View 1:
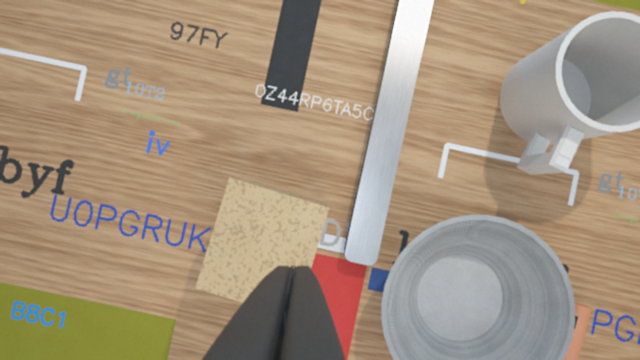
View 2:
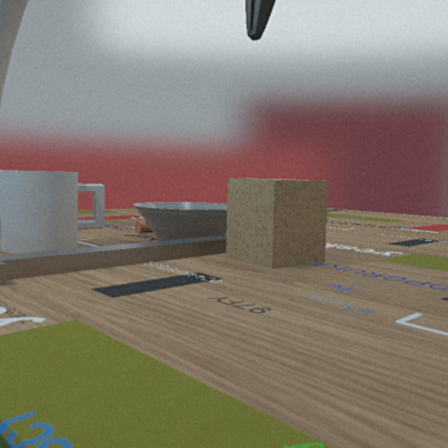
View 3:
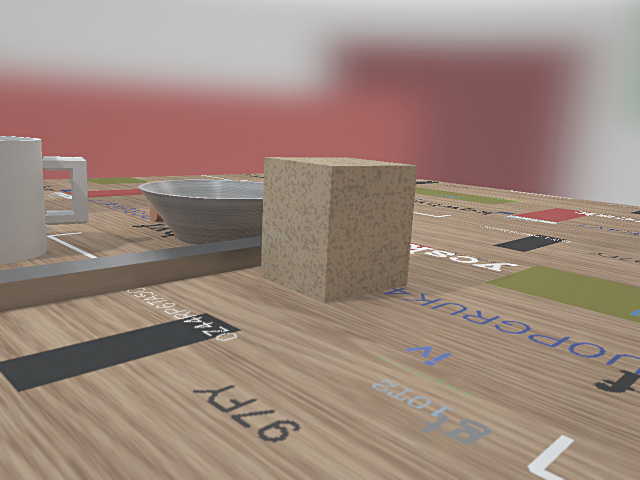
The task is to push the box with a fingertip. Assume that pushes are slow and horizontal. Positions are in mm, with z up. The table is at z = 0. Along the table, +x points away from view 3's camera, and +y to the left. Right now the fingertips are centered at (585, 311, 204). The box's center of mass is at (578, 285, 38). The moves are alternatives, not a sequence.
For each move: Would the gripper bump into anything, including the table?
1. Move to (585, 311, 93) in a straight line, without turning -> No
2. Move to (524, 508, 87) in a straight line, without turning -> No
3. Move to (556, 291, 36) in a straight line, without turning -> Yes
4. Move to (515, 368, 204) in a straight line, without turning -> No
